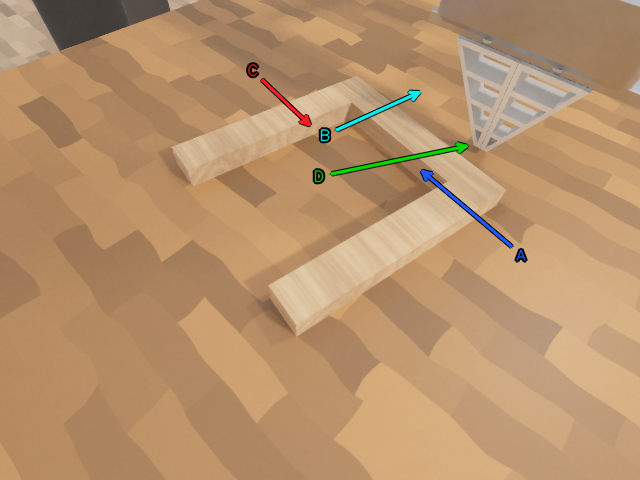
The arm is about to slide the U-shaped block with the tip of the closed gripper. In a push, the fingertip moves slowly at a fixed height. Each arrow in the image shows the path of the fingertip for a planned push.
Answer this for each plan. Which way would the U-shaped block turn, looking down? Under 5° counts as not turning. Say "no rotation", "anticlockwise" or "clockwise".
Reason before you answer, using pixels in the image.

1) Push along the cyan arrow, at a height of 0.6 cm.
Center of mass: [352, 167]
Path: [337, 129] to [418, 92]
Looking along the push, its line passes 3.0 cm left of the center of mass.
Pushing on the left turns it clockwise.
Answer: clockwise
